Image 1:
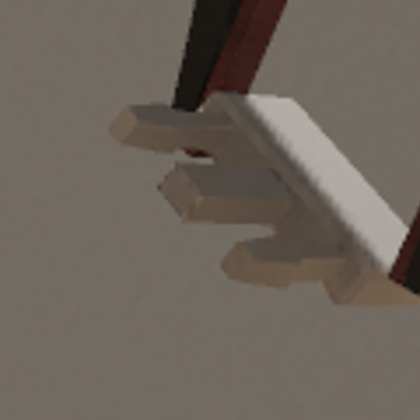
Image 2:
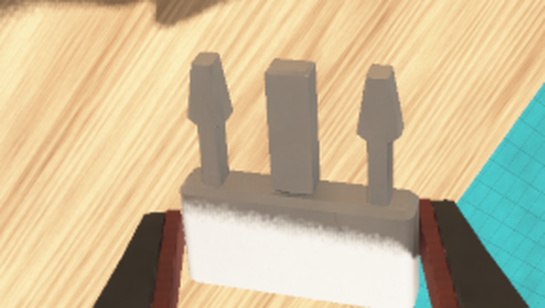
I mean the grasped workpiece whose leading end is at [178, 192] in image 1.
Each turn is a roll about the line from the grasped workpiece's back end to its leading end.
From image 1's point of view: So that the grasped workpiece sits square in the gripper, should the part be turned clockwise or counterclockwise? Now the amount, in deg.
counterclockwise, 17 degrees

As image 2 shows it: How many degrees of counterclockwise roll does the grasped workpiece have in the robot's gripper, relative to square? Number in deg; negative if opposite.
-17
